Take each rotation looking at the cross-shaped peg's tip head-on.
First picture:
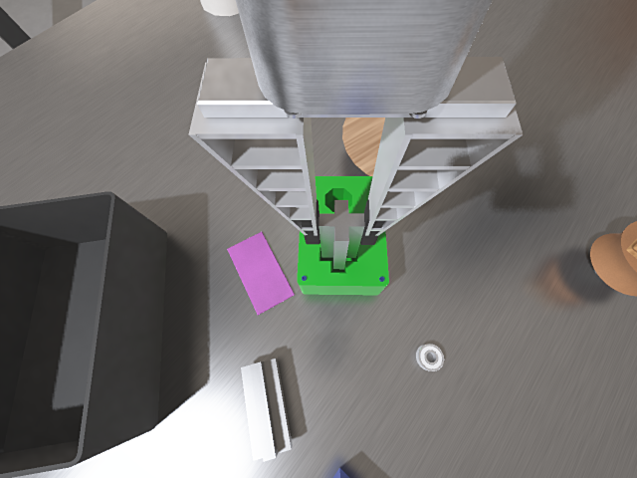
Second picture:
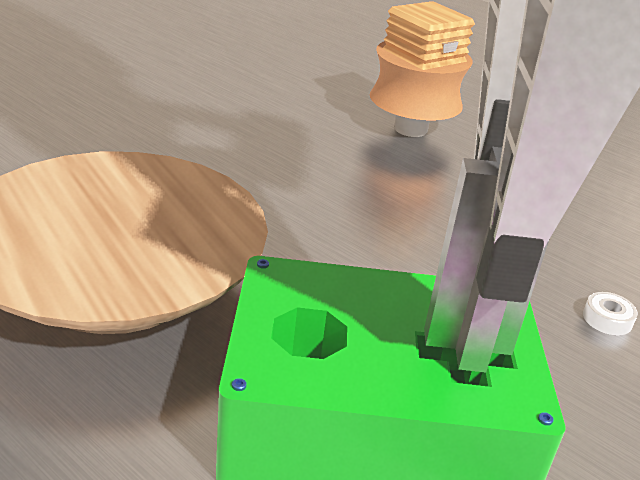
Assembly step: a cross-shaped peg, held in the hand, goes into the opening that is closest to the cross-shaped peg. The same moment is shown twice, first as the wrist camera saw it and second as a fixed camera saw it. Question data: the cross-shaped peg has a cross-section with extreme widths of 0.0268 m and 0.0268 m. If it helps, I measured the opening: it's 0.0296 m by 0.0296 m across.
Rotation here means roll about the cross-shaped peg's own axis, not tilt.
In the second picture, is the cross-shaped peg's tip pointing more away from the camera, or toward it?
away
